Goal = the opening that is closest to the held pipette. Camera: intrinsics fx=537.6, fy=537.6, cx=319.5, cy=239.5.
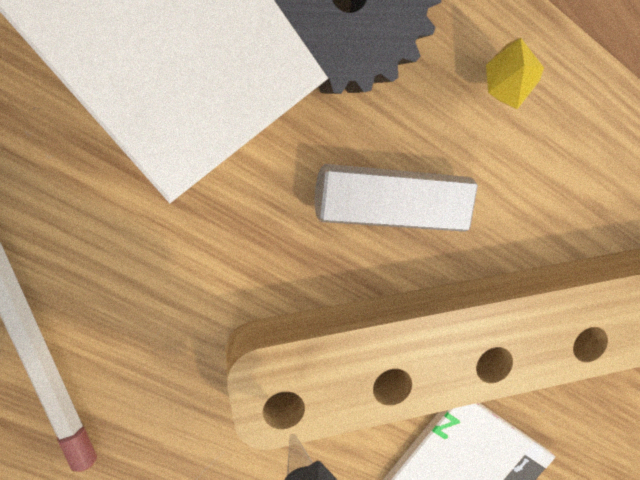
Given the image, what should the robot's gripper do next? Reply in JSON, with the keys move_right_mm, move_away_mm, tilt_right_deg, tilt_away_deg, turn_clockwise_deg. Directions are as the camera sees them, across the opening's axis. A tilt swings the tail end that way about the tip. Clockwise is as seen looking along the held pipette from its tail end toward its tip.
{"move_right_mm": -0.6, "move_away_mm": -0.6, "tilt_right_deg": 0, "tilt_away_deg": -1, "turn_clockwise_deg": 0}

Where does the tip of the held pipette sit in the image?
(292, 436)

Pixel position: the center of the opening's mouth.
(284, 410)

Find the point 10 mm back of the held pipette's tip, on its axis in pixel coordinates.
(299, 463)

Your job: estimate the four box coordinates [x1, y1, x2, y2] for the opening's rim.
[262, 391, 305, 429]

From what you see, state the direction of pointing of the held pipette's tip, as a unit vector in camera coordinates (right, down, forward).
[-0.19, -0.26, 0.94]

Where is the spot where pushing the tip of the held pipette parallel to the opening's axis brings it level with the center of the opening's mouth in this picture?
(286, 411)

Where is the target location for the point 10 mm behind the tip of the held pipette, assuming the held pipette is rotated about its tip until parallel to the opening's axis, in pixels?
(299, 463)

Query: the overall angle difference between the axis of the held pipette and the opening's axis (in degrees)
1°
